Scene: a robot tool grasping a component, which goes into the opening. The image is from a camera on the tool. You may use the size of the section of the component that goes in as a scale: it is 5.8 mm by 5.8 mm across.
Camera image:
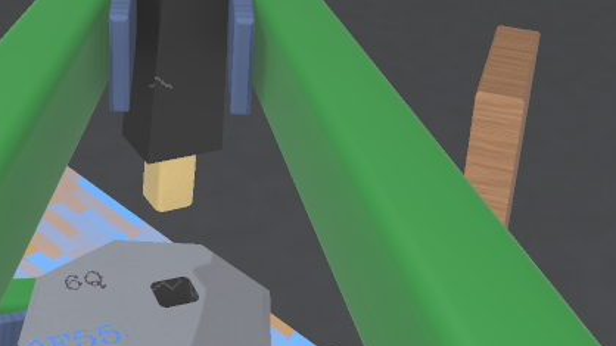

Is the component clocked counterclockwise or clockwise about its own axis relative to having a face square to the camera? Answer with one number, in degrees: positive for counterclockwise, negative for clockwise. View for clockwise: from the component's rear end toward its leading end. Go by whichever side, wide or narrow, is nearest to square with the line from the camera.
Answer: +28
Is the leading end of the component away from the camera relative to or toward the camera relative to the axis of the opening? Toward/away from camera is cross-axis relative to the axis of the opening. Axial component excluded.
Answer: away
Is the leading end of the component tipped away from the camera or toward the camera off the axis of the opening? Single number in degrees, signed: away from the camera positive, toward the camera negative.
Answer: -1
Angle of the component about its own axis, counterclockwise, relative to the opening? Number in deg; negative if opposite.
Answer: +7
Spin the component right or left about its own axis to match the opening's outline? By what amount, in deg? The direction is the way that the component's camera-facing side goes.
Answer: left, 7°
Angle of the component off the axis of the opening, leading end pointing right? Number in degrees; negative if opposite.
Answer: -3
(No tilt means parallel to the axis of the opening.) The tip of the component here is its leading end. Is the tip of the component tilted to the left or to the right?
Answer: The tip is tilted to the left.
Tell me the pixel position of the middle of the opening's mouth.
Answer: (174, 291)
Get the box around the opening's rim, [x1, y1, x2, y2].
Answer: [148, 275, 201, 308]
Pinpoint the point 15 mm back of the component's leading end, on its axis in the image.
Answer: (174, 105)
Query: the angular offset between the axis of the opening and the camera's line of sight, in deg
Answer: 52°
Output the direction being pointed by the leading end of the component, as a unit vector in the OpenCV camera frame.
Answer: [-0.07, 0.91, 0.40]
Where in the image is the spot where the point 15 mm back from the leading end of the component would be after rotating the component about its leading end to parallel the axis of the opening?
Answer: (169, 106)
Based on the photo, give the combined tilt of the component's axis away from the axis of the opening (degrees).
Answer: 3°
